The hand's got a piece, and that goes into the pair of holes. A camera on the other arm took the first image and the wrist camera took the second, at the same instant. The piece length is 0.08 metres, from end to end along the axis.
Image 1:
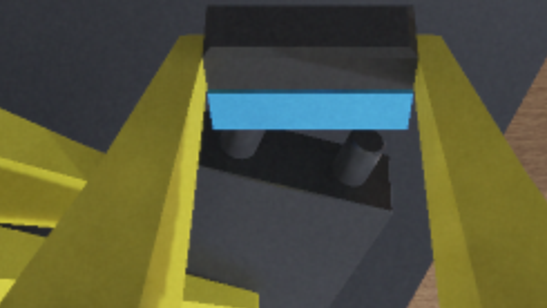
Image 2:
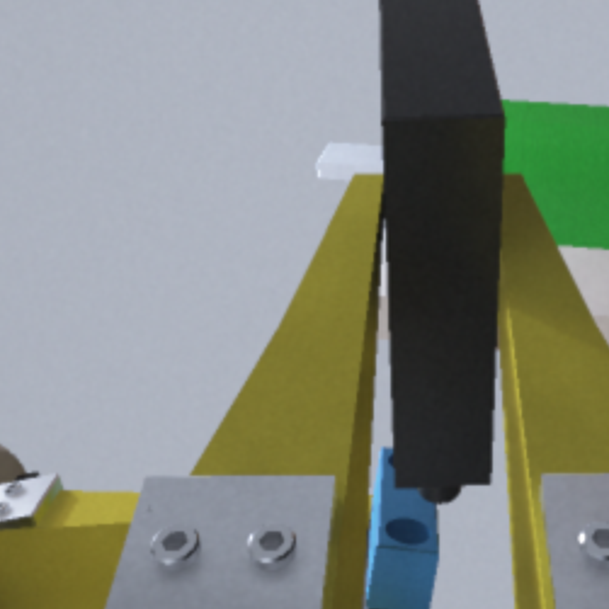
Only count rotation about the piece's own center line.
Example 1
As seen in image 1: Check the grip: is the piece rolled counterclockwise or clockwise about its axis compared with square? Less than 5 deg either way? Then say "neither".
neither
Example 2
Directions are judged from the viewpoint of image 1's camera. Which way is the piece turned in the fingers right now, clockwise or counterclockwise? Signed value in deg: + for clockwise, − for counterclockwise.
3
